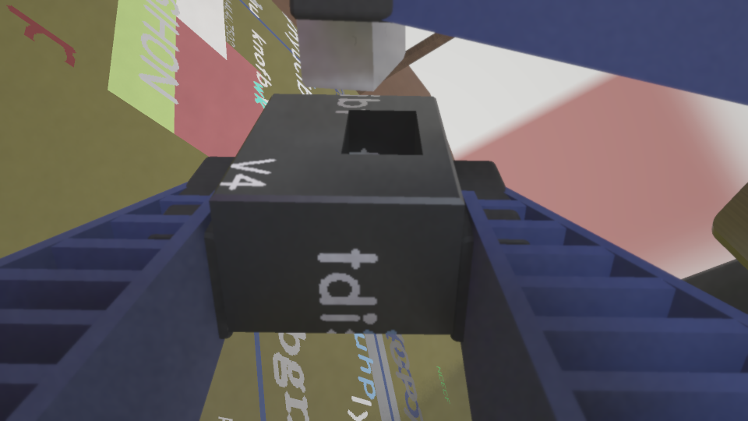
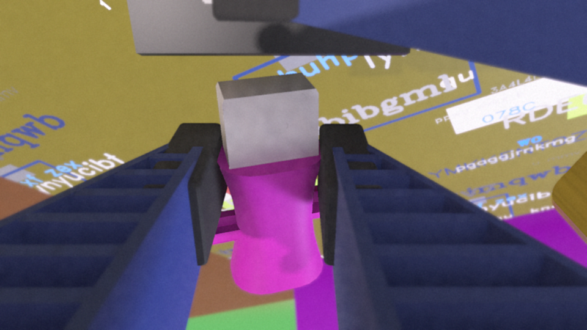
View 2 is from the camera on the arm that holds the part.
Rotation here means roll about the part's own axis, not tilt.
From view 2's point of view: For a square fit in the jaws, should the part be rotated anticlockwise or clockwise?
clockwise
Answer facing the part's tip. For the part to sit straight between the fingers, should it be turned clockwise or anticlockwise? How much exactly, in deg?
clockwise, 15°
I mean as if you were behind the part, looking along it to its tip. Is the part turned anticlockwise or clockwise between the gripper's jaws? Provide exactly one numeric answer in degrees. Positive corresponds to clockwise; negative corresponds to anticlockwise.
15
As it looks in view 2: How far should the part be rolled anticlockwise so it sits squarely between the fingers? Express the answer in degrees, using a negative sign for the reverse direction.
-15
